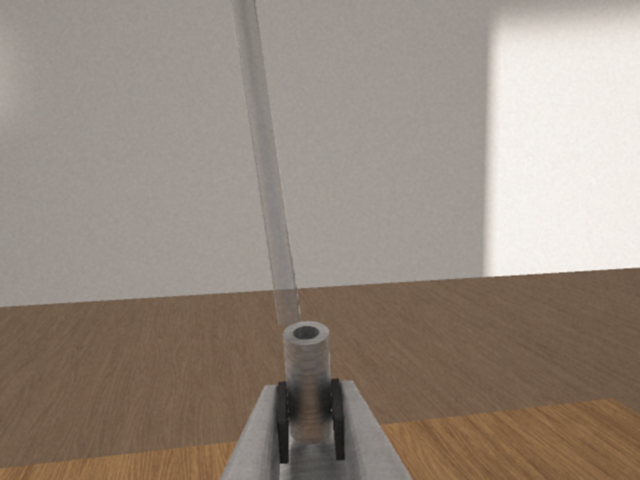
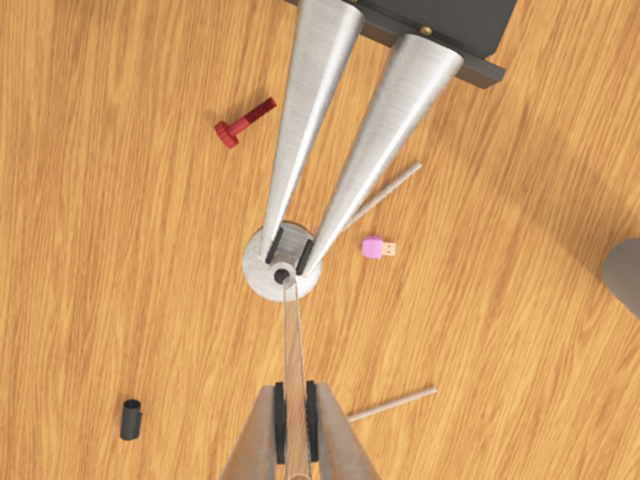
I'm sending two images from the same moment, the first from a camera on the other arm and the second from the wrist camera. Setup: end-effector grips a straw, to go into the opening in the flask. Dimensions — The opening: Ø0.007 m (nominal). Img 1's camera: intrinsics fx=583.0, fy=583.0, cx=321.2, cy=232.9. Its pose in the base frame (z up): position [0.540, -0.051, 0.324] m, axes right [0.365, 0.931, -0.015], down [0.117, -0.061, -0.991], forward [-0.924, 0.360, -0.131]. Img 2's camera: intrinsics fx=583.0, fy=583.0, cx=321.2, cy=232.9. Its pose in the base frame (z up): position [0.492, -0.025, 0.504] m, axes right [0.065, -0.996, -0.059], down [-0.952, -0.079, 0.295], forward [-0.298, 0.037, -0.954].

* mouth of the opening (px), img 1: [306, 332]
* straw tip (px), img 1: [289, 321]
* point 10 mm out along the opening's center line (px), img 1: [304, 298]
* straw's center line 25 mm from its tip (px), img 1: [276, 227]
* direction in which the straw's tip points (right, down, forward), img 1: [0.13, 0.97, 0.18]
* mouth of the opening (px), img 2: [281, 276]
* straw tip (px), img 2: [290, 283]
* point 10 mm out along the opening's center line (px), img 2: [281, 280]
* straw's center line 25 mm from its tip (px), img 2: [291, 308]
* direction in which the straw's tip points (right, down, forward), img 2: [-0.07, -0.29, 0.95]
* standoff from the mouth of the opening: 3.0 mm
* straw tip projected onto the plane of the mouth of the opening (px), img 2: [290, 282]
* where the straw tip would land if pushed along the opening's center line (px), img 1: [290, 331]

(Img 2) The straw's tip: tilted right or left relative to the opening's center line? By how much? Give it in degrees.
1 degree left

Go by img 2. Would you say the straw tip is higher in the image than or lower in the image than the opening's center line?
lower

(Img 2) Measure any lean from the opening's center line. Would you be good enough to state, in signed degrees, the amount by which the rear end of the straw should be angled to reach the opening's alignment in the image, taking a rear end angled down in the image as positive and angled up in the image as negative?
-12°

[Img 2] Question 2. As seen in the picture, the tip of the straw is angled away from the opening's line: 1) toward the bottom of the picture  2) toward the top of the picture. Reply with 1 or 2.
2

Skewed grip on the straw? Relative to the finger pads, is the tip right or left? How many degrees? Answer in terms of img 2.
0 degrees

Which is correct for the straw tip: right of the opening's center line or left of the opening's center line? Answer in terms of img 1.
left

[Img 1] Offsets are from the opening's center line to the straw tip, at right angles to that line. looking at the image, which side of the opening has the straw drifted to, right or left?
left

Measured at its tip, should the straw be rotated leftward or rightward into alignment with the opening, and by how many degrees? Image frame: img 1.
Leftward, 5°

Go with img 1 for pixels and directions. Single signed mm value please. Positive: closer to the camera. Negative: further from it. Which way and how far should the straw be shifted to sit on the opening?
0.9

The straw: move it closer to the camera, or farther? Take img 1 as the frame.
Closer
